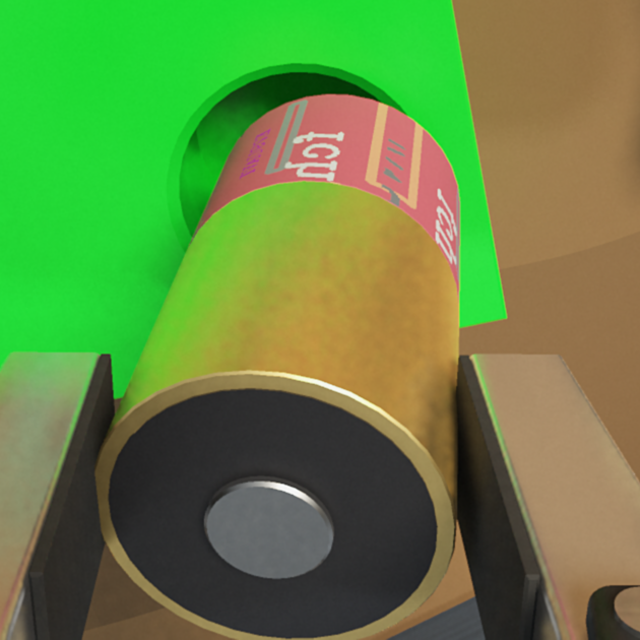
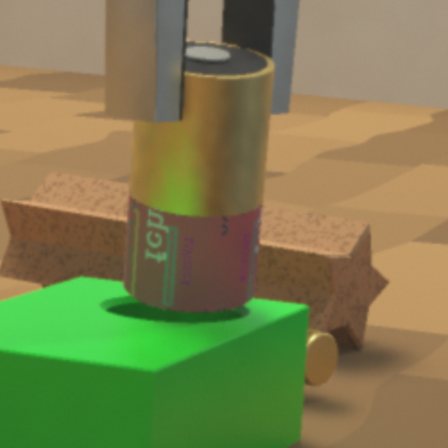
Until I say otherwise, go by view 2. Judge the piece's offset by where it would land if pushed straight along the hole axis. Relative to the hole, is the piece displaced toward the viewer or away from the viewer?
Away from the viewer
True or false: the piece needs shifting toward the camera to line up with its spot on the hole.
True
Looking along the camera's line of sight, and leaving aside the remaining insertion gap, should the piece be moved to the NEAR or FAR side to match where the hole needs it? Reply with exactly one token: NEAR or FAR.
NEAR
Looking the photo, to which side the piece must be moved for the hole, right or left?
Left
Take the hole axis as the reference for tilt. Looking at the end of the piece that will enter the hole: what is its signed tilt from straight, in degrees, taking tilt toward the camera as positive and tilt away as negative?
-11°
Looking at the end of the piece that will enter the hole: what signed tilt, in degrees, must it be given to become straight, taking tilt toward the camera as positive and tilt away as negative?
11°
